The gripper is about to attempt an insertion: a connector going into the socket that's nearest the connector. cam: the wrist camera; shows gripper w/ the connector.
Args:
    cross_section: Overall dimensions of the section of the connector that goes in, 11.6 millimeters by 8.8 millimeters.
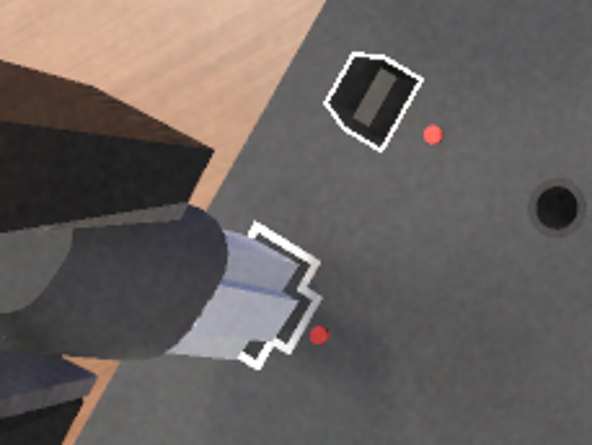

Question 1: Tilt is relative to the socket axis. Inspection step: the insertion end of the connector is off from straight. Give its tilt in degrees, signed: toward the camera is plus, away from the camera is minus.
-6°
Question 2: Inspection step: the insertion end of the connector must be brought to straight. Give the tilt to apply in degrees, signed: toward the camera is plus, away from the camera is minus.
6°
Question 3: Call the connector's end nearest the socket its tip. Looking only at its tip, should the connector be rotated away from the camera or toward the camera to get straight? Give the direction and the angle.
Toward the camera, 6°
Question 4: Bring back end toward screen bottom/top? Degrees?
Toward screen bottom, 9°
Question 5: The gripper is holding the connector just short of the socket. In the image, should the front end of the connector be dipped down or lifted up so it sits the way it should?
up
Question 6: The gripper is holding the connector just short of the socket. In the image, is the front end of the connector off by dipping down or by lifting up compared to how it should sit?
down
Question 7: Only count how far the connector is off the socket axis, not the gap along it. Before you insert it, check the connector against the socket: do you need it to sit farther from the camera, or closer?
Farther
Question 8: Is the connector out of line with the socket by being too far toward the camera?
Yes
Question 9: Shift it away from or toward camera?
Away
